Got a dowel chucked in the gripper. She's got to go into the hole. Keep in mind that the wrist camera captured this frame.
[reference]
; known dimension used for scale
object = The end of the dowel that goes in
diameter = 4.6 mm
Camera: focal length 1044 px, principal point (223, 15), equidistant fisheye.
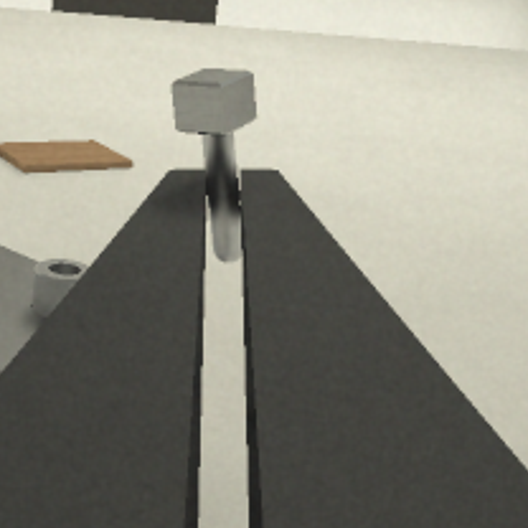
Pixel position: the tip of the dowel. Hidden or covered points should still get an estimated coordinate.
(229, 261)

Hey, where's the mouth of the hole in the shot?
(64, 269)

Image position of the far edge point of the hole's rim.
(66, 263)

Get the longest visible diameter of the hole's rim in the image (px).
32

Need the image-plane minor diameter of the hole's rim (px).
11

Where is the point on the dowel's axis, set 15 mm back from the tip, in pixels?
(220, 166)

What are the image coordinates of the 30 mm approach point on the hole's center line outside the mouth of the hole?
(81, 90)

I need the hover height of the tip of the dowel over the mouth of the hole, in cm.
1.0

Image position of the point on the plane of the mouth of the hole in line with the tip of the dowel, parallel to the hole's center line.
(221, 322)

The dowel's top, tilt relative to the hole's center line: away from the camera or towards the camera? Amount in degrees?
3 degrees towards

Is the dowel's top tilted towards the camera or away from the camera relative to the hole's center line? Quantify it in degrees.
3 degrees towards

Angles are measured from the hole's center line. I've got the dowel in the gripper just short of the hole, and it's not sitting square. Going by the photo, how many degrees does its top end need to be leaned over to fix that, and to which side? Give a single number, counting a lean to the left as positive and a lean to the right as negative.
-12°

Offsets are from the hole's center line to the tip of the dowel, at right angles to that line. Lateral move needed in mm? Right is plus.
-25 mm

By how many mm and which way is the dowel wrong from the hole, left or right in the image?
25 mm right

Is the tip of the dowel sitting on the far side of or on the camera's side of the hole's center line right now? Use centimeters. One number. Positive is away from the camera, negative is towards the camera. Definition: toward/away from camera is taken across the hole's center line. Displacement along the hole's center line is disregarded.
-1.5

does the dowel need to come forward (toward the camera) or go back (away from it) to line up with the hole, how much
back, 15 mm
